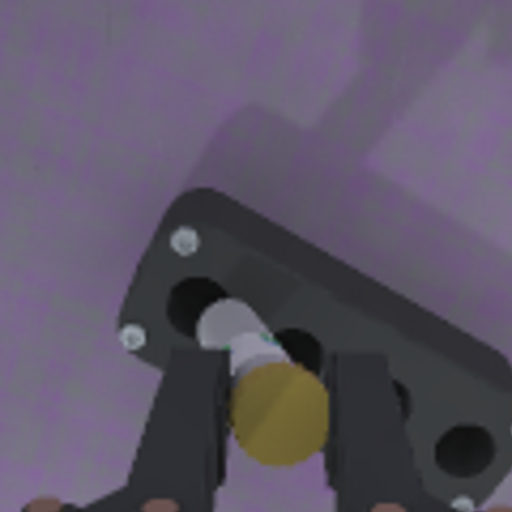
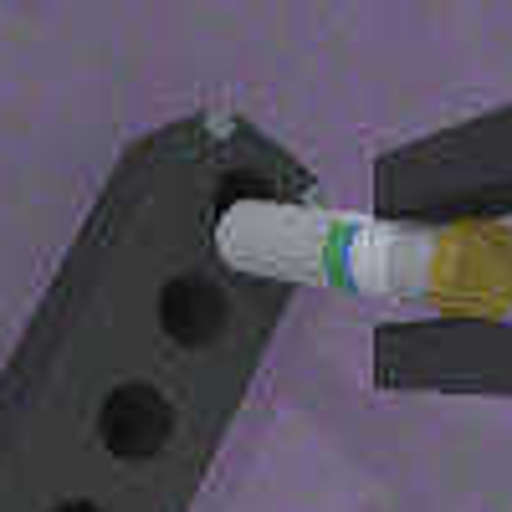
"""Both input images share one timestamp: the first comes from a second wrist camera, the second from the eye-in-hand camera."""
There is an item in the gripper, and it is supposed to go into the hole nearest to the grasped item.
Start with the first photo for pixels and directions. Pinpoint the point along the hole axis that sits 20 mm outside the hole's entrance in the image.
[191, 343]
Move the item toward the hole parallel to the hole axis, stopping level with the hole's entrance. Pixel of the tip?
[229, 322]
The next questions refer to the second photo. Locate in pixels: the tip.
[243, 235]
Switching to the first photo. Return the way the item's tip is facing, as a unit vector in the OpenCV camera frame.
[-0.20, -0.36, 0.91]
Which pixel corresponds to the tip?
[228, 329]
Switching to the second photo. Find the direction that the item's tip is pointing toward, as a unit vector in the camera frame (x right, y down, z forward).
[-0.68, -0.20, 0.70]
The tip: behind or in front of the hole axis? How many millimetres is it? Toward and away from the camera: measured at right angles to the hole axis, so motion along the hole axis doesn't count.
In front, 5.1 mm
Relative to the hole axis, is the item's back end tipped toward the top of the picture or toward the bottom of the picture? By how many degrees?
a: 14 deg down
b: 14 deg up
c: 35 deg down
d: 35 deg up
a
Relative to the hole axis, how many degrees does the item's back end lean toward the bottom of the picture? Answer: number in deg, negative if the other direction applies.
14
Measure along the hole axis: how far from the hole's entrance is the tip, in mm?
4.1 mm
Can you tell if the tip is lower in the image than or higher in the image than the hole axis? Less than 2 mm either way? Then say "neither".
Lower
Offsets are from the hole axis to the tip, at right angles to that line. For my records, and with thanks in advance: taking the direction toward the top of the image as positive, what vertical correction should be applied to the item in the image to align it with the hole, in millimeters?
+5.6 mm
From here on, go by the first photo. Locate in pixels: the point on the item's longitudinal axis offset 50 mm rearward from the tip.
[268, 395]
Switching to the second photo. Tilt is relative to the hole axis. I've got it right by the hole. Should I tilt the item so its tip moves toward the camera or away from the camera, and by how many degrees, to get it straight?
Tip away from the camera, 5°
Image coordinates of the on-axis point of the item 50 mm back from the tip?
[427, 264]
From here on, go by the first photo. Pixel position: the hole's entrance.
[198, 308]
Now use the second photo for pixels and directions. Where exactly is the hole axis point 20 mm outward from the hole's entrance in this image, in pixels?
[300, 190]
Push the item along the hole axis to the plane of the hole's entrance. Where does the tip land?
[233, 238]
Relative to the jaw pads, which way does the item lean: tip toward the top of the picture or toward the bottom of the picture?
Up
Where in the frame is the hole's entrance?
[247, 205]
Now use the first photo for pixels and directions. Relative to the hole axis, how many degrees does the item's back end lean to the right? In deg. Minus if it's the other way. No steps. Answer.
10
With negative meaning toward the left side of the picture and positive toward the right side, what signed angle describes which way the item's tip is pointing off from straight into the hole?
-10°
